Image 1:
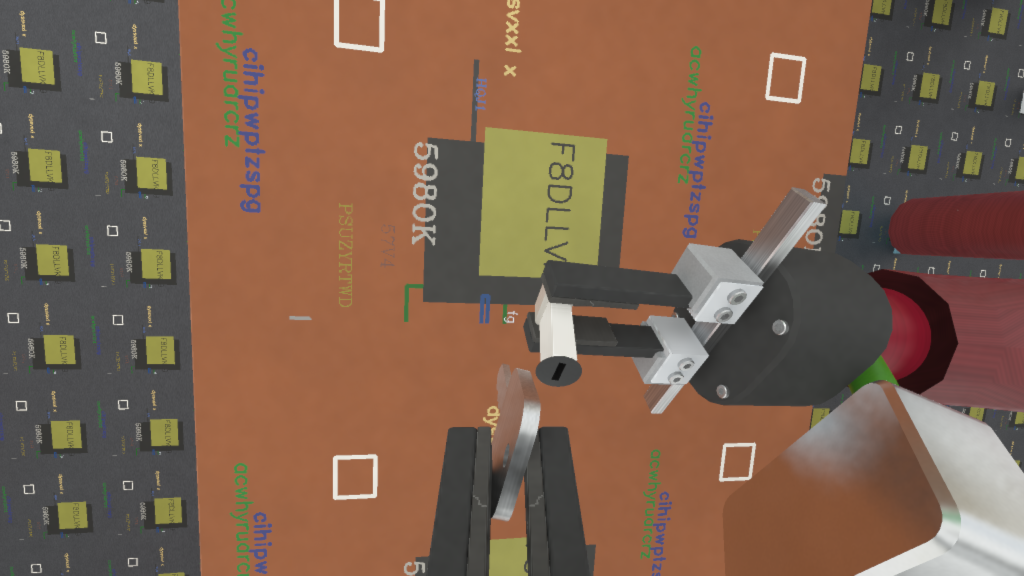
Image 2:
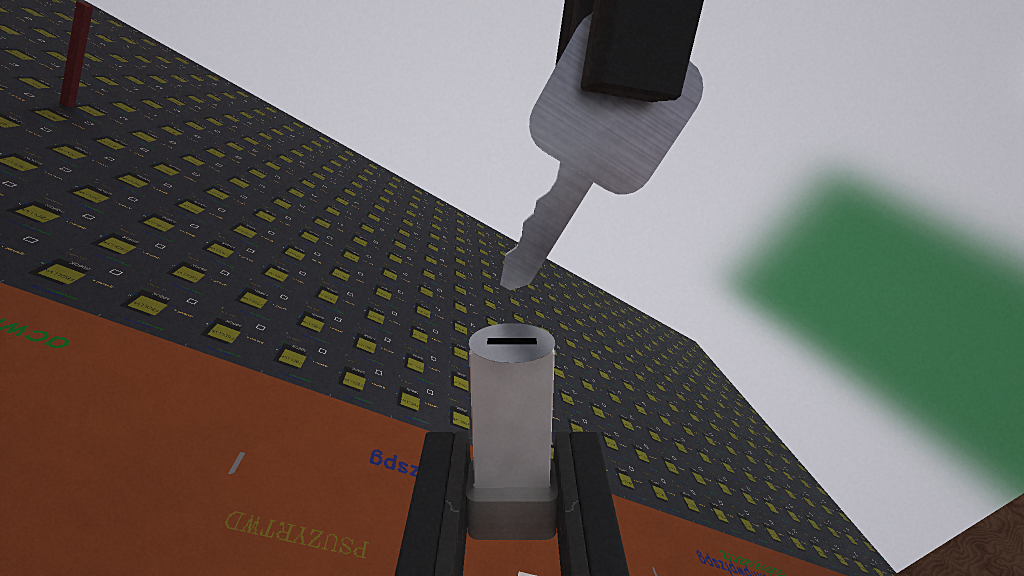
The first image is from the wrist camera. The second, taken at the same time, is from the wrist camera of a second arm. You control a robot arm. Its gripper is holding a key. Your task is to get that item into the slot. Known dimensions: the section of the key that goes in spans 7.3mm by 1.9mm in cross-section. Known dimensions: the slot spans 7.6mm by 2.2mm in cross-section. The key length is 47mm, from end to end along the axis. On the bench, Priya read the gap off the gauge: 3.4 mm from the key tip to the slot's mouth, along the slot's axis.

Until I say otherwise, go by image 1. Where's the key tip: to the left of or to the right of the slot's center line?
left
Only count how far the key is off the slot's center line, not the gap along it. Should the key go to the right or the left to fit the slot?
It should go to the right.
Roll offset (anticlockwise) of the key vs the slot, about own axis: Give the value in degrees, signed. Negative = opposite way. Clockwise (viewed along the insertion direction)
-2
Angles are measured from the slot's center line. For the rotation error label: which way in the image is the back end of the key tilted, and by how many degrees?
Right, 7°
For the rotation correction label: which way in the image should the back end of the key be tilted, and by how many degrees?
Left, 7°
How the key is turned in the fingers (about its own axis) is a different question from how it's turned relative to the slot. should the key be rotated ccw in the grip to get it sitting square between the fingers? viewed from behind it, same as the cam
yes
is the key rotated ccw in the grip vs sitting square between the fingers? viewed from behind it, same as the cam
no
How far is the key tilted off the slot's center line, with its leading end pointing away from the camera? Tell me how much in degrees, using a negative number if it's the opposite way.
29
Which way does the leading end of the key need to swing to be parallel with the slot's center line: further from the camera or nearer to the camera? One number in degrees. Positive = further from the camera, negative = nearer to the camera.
-29
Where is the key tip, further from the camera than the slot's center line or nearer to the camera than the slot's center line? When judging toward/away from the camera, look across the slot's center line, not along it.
nearer
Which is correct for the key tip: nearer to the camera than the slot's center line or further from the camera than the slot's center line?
nearer
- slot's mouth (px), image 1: (558, 371)
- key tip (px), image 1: (501, 373)
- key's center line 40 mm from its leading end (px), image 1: (512, 449)
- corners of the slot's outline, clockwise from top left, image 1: (559, 362), (566, 363), (558, 380), (551, 379)
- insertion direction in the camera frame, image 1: [0.04, -0.61, 0.79]
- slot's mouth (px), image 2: (512, 341)
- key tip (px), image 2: (505, 286)
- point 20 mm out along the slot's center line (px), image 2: (512, 211)
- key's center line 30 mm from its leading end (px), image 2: (593, 140)
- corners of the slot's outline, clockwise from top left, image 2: (487, 338), (536, 338), (537, 344), (486, 344)
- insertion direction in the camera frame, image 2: [0.00, 0.94, 0.33]
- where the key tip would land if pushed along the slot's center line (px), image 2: (505, 302)
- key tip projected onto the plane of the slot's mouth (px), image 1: (502, 363)
